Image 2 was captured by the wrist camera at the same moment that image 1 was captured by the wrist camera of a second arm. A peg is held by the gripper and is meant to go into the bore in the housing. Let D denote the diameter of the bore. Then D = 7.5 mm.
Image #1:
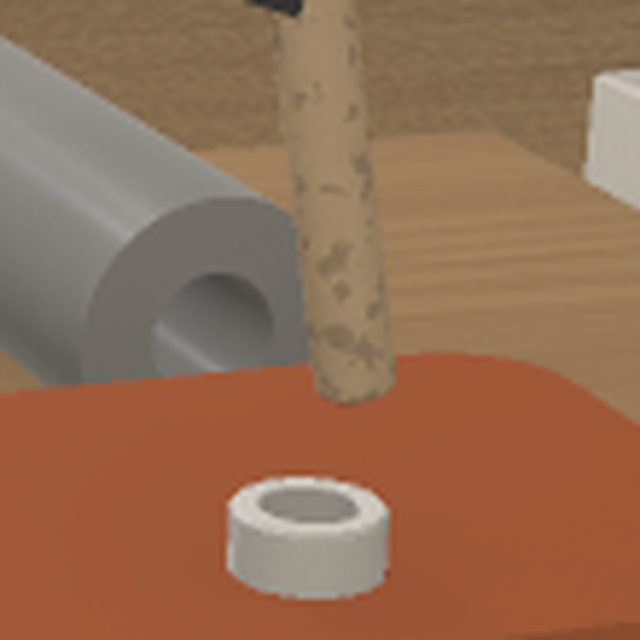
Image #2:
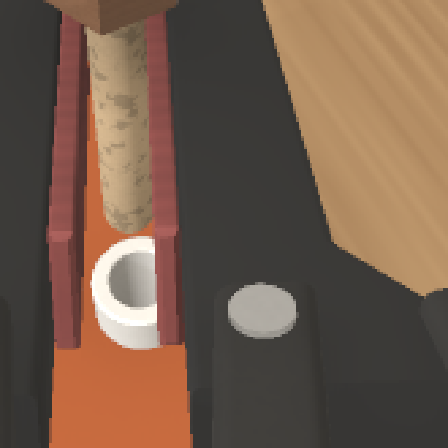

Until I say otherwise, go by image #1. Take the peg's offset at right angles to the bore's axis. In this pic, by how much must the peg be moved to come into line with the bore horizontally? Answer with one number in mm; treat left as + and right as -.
+2.8 mm
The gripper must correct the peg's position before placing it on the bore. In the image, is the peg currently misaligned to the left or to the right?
To the right
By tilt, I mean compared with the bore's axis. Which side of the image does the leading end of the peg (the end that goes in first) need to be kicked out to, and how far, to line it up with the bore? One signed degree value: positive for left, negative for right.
9.8°
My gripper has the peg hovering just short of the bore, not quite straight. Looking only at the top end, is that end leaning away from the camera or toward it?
Toward the camera.
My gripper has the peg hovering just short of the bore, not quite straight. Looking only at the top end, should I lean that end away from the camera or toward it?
Away from the camera.
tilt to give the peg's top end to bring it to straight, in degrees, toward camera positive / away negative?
-4.0°
